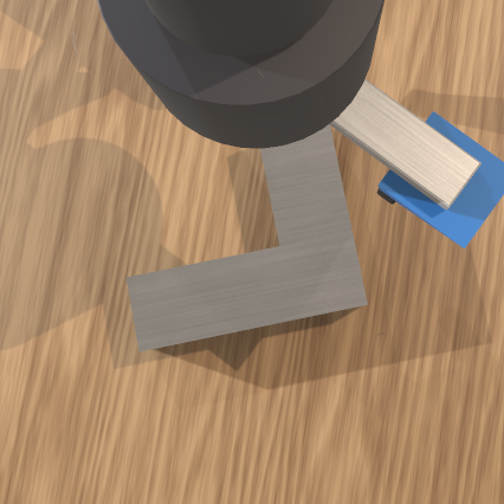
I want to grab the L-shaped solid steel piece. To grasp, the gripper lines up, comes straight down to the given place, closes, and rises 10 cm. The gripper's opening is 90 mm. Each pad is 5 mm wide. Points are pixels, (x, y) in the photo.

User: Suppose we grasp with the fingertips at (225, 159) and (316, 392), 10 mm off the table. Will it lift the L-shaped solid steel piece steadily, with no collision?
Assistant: Yes
